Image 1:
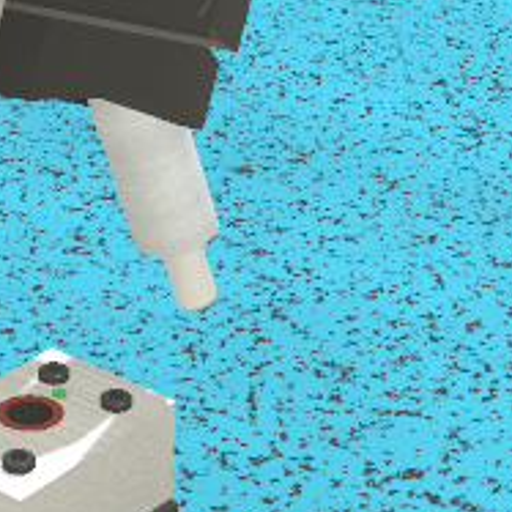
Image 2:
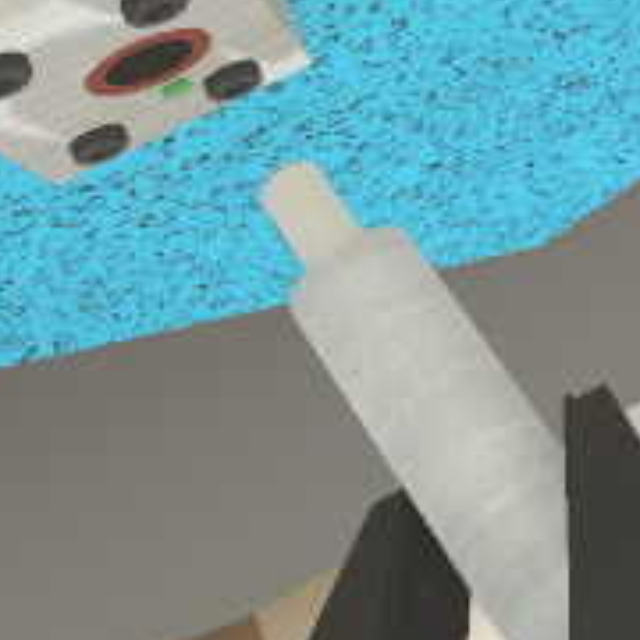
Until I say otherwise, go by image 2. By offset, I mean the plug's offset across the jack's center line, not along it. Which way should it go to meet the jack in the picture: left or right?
Left
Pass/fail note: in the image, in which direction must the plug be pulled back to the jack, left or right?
Left
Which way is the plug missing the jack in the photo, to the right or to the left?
It's missing it to the right.
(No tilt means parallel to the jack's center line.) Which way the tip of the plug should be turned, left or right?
It should be turned to the right.
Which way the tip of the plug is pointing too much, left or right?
It points too much to the left.
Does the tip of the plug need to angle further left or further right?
Further right
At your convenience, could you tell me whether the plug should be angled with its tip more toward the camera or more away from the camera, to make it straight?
Toward
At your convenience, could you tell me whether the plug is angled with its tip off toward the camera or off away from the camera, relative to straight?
Away
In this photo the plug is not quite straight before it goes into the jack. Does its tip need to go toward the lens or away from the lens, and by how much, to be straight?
Toward the lens, 14°
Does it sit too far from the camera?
Yes.
